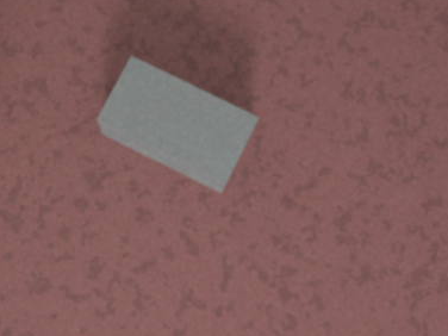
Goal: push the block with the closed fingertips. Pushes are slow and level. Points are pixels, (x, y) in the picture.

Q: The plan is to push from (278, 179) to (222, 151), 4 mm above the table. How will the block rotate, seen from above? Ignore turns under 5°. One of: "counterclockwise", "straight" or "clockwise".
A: straight
